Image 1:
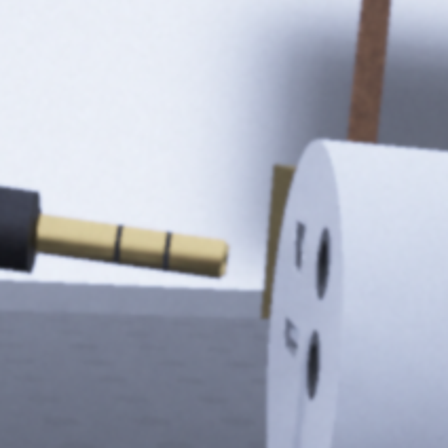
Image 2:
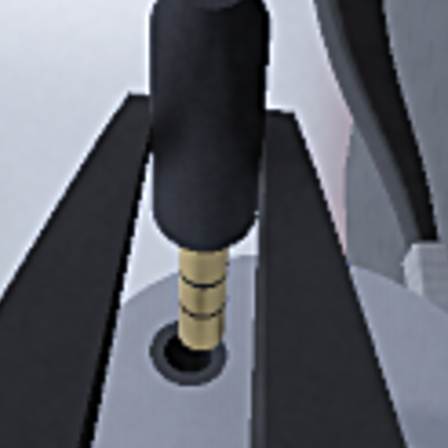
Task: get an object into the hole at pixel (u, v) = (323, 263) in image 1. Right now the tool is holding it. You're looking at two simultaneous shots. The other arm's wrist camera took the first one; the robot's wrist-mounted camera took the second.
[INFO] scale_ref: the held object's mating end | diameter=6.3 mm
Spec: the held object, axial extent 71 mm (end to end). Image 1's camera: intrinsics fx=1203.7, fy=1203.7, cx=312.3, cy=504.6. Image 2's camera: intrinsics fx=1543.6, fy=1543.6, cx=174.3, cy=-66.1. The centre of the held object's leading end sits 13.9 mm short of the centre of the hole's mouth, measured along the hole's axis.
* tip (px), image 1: (228, 260)
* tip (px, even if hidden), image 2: (201, 332)
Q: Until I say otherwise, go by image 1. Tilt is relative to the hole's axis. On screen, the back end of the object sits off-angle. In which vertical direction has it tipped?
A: Up
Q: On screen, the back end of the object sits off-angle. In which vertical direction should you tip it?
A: Down
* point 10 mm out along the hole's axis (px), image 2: (193, 310)
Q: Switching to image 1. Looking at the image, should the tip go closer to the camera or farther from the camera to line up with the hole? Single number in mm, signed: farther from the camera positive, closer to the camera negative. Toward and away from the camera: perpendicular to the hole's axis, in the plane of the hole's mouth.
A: -6.3
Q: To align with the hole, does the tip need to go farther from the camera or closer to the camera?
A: closer
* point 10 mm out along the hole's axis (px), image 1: (258, 258)
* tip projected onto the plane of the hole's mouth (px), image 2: (193, 391)
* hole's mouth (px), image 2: (188, 352)
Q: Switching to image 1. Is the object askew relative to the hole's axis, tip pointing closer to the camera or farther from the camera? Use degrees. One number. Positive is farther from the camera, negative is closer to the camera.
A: -6
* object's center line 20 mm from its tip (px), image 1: (99, 242)
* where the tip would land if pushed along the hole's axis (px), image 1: (315, 267)
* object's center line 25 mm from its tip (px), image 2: (204, 229)
